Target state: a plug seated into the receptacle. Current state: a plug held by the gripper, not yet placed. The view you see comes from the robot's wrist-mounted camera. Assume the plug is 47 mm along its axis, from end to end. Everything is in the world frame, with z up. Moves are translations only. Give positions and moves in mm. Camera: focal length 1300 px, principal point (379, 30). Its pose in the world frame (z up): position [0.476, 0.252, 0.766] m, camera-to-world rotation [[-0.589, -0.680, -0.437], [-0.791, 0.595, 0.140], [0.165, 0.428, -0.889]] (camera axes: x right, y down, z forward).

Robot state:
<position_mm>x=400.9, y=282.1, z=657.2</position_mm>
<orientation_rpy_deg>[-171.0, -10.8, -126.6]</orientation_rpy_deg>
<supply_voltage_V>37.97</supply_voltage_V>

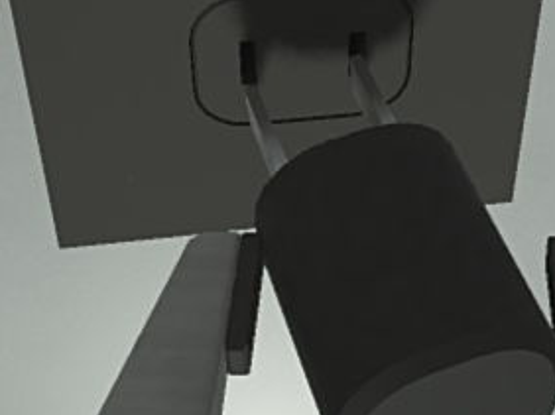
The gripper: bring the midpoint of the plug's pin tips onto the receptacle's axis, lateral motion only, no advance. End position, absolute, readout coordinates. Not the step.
x=403.1, y=280.4, z=658.0
